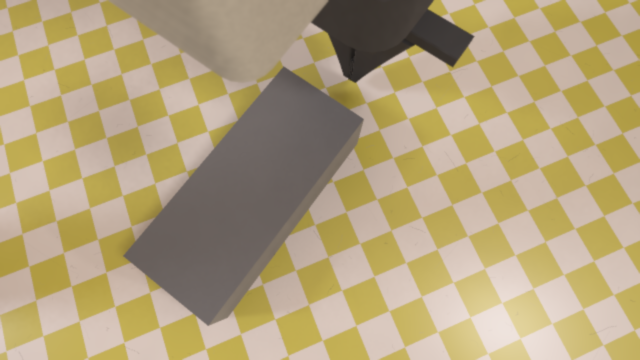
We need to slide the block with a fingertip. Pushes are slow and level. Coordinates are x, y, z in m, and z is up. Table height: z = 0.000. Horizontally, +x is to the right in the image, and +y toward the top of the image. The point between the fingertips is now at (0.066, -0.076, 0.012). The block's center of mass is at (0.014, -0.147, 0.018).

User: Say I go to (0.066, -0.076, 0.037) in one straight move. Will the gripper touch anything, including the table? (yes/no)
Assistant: no
